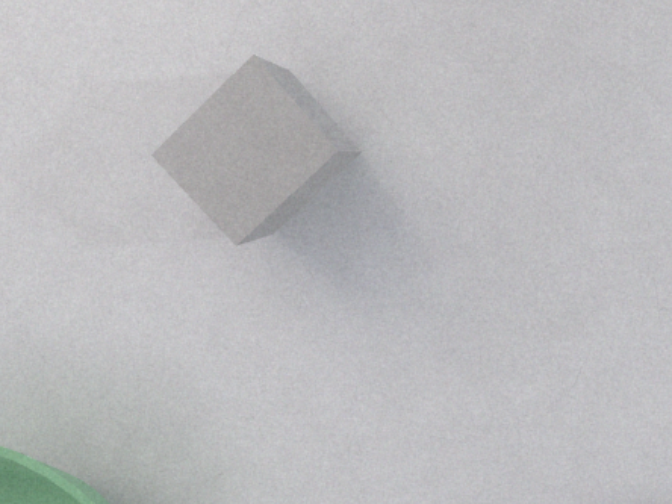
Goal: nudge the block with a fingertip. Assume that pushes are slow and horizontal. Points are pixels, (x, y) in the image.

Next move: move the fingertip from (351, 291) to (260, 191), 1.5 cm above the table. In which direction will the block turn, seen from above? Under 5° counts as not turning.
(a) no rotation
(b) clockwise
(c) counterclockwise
b
